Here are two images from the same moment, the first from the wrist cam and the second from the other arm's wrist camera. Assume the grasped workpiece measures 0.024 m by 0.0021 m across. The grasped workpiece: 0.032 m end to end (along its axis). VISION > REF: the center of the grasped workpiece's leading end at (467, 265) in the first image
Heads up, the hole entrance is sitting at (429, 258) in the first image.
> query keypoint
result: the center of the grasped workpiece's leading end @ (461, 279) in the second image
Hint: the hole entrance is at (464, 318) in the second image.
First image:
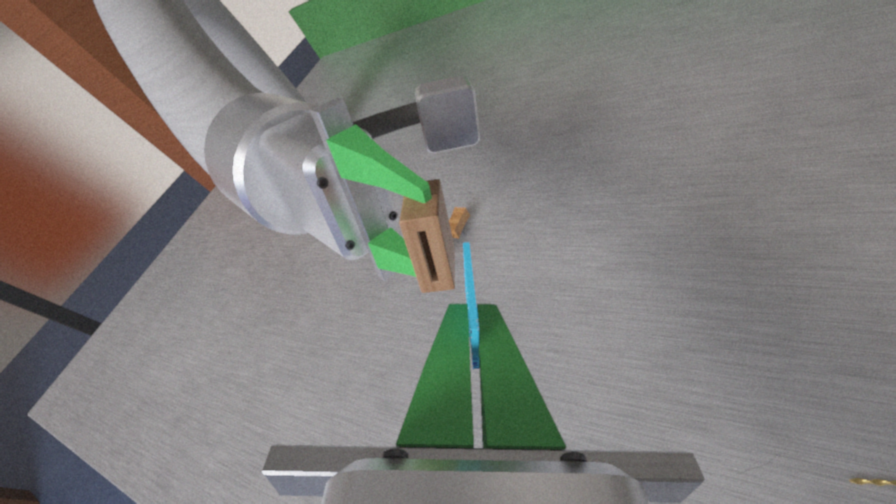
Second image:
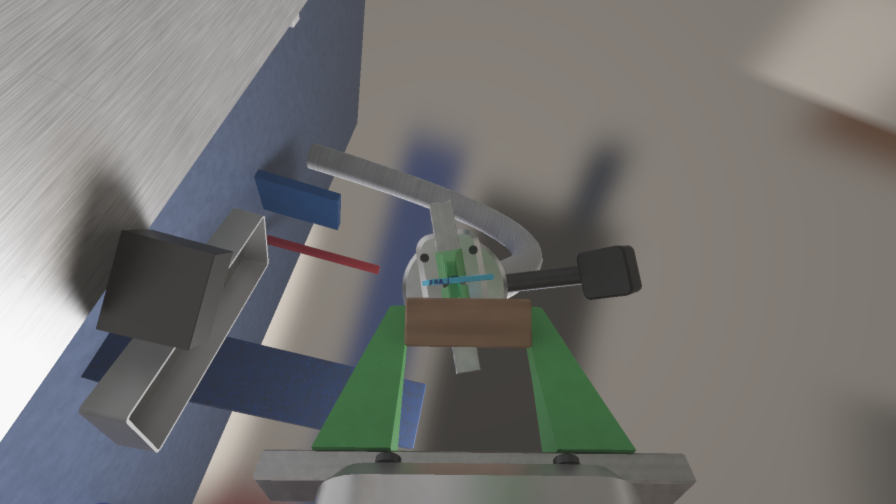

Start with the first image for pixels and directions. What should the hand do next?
Tilt the grasped workpiece's rear end 3° to the left and 7° toward the viewer, pivoting on its leading end. Twist it 6° anticlockwise, as seen from its rear end. Move the grasped workpiece 13 mm to the left and 2 mm away from the viewer. Then push it straight in.

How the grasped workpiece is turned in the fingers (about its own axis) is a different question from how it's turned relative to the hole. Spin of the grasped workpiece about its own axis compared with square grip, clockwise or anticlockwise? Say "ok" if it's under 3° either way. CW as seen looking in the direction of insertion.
anticlockwise

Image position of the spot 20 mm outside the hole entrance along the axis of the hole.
(426, 300)

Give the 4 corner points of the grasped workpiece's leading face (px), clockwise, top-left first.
(462, 242), (469, 241), (470, 286), (465, 286)

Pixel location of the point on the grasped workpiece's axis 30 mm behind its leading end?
(475, 345)

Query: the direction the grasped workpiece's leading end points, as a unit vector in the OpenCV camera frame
[-0.04, -0.75, 0.67]

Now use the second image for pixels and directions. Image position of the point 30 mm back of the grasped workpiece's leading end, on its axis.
(449, 281)

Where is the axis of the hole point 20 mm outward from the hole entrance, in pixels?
(461, 315)

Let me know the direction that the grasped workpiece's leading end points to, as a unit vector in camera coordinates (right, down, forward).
[0.14, -0.09, -0.99]

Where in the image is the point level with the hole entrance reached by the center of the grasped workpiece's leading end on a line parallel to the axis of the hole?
(462, 278)

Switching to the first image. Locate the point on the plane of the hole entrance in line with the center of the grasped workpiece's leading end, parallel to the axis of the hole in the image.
(466, 255)
